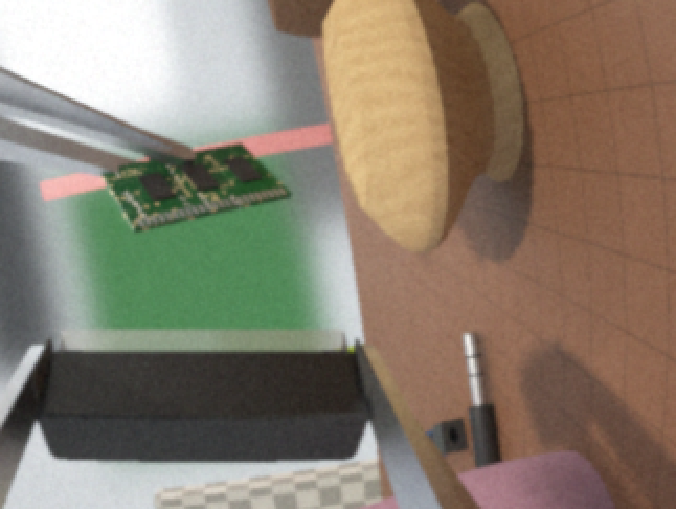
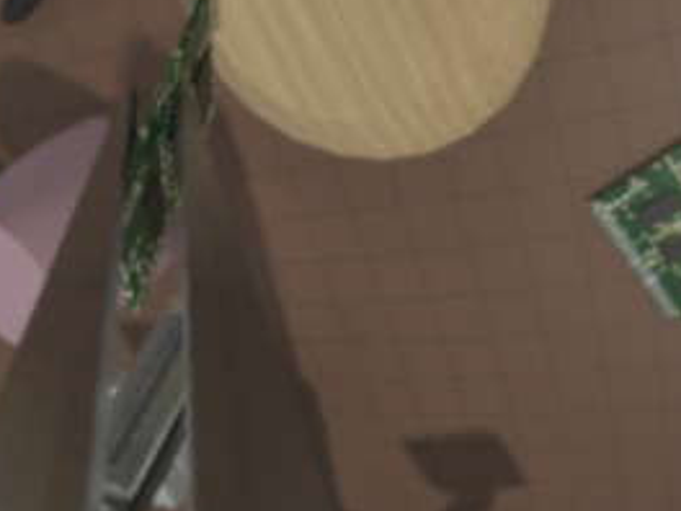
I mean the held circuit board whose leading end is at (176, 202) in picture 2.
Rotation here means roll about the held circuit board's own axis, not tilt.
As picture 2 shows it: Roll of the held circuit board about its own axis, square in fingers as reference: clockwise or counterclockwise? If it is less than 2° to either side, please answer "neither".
Clockwise

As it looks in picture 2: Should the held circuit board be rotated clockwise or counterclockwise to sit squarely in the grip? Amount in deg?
Counterclockwise, 18°

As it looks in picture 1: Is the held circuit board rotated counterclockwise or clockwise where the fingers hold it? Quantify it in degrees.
Counterclockwise, 18°
